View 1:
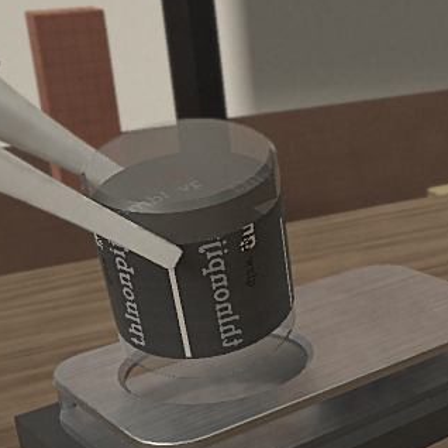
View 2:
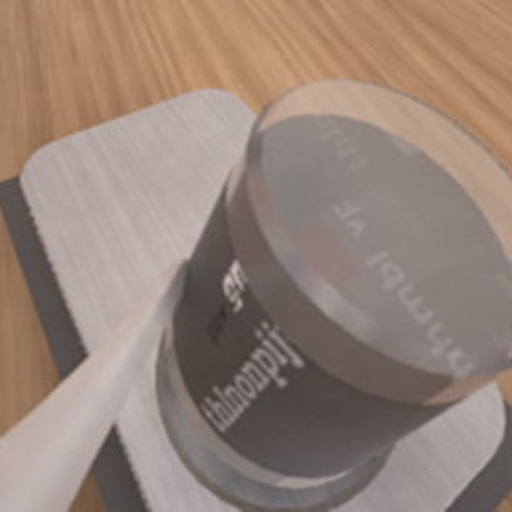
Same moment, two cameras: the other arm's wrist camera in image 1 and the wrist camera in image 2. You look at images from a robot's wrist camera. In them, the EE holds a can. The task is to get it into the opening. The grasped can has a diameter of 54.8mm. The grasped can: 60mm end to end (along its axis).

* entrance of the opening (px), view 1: (217, 360)
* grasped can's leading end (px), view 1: (210, 326)
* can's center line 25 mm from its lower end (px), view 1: (198, 261)
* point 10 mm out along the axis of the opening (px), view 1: (213, 331)
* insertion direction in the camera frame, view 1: [0.03, 0.94, 0.33]
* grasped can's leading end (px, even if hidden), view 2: (280, 341)
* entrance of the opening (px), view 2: (282, 357)
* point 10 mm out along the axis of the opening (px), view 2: (286, 339)
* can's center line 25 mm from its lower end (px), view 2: (323, 290)
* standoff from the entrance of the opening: 11 mm
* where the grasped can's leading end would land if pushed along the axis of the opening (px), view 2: (276, 362)
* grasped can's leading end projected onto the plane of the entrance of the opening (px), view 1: (214, 359)
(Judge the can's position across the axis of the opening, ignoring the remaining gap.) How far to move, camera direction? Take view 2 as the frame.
1 mm away from the camera.
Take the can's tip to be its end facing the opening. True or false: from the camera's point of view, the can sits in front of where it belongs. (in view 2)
True
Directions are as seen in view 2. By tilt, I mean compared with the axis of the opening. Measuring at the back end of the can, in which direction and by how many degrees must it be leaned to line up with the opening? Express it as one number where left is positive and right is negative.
+14.7°
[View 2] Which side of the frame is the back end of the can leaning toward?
Right
